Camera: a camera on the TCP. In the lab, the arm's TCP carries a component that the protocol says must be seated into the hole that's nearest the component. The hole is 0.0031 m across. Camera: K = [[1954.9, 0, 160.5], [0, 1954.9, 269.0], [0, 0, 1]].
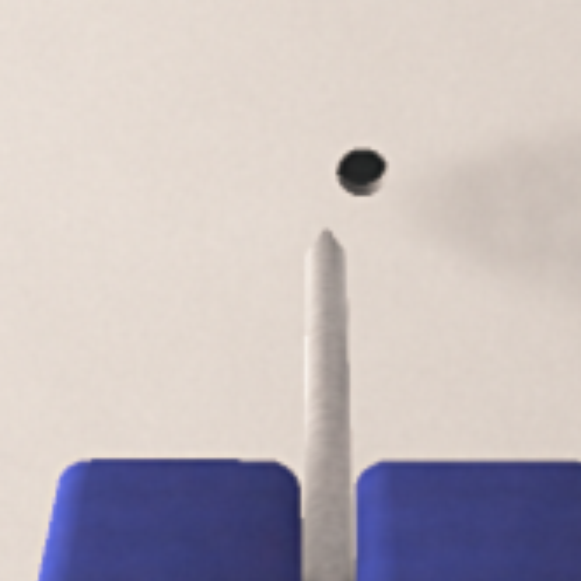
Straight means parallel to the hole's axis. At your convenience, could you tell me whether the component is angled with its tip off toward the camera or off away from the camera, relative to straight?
Toward
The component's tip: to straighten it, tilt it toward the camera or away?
Away, by 4°.
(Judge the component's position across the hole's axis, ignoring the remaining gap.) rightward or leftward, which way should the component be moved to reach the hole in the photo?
rightward
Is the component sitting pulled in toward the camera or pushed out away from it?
Pushed out away from the camera, 1.6 mm.
